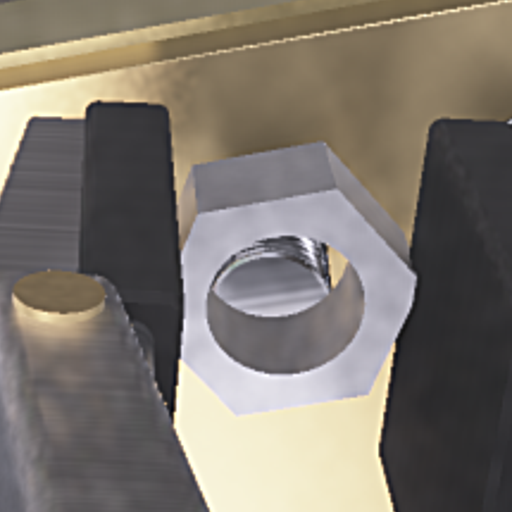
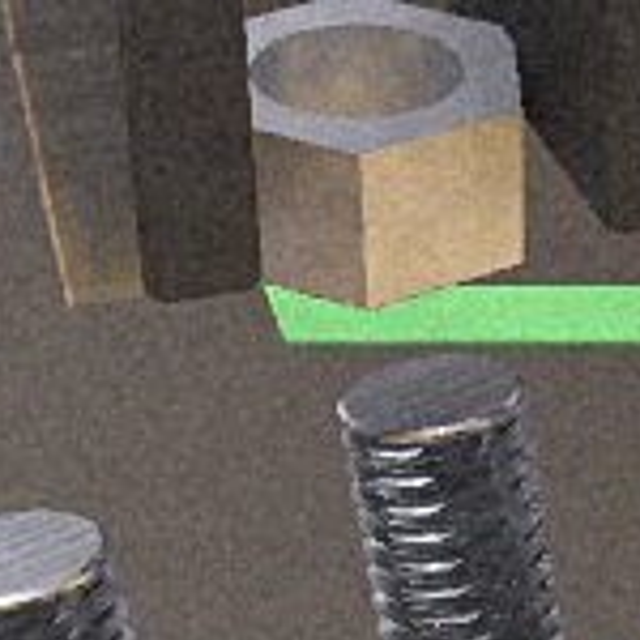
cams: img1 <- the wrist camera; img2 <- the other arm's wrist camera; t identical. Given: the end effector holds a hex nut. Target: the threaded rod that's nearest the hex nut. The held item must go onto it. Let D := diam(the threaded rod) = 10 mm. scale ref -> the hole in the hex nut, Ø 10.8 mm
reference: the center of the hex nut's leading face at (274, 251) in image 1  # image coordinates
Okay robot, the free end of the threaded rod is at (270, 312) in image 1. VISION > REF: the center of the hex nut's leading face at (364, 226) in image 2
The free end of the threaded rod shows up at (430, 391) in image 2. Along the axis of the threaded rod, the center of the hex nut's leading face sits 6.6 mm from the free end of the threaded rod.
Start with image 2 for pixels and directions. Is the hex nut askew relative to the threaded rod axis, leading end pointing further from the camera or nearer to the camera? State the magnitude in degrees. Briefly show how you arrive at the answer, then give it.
If it were straight, the hex nut would be seen about 69° from end-on
It's seen about 63° from end-on
Its back end leans 69 - 63 = 6° nearer to the camera, so its leading end points further from the camera
Answer: Further, 6°
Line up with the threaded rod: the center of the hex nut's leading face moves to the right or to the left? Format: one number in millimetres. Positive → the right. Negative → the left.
1.9
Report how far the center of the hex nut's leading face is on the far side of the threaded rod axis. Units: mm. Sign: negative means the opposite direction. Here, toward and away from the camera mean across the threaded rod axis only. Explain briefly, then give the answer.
Image 2: leading end at (364, 226), threaded rod at (430, 391)
Image 1: leading end at (274, 251), threaded rod at (270, 312)
Let g be the gap along the axis, d the offset away from image 2's camera, and s the offset to the right in image 2
s ≈ -1.9 mm
In image 2 it looks 8.8 mm out along the axis: 0.92 g + 0.4 d = 8.8
In image 1 it looks -4.4 mm out along the axis: 0.34 g - 0.89 d + 0.3 s = -4.4
Solving: g = 6.6 mm, d = 6.8 mm
Answer: 6.8
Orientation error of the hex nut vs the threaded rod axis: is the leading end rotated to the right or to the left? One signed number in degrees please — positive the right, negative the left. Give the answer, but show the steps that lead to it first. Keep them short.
Leading end at (364, 226)
10 mm back along its center line: (356, 41)
If it were straight, that would be at (330, 34)
The difference has a component of 24.5 px to the right
At about 20.03 px/mm, that's 24.5 / 20.03 = 1.2 mm
Its back end leans asin(1.2 / 10) = 7° that way, so its leading end points to the left
Answer: -7
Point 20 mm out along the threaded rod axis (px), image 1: (271, 415)
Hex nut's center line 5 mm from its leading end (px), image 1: (280, 283)
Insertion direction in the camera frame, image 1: [0.13, -0.31, 0.94]
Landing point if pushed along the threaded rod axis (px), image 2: (385, 345)
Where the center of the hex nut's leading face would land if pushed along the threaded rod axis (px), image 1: (273, 225)
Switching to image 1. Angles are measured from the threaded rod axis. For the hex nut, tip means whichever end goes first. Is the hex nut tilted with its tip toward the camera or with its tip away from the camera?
It's tilted 9° with its tip toward the camera.
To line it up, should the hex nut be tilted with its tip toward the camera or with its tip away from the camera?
Tilt it 9° with its tip away from the camera.
